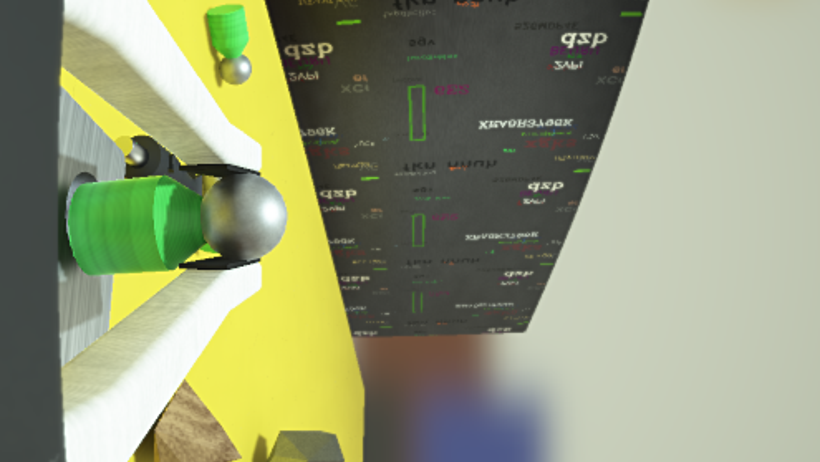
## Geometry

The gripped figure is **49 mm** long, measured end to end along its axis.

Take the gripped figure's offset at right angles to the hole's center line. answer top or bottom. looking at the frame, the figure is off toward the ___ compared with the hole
bottom

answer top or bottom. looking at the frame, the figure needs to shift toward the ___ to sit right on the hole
top

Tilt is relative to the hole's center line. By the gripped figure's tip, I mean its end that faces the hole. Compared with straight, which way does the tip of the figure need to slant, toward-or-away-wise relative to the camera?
Away from the camera

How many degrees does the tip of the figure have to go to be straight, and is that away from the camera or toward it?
3°, away from the camera

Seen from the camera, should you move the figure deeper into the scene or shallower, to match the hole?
Deeper

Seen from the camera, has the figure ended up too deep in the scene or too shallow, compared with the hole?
Too shallow

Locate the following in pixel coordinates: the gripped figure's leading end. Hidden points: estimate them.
(87, 229)

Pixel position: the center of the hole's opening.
(87, 216)

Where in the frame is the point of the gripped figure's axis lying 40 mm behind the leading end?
(246, 216)

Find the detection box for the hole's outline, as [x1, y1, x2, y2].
[65, 171, 106, 261]

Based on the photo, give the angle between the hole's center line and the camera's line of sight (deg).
63°

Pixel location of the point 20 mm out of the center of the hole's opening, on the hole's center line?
(159, 214)

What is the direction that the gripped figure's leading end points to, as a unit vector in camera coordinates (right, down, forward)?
[-0.98, 0.08, 0.16]

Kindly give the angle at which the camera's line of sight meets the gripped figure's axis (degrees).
66°

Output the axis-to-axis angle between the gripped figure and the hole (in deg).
4°
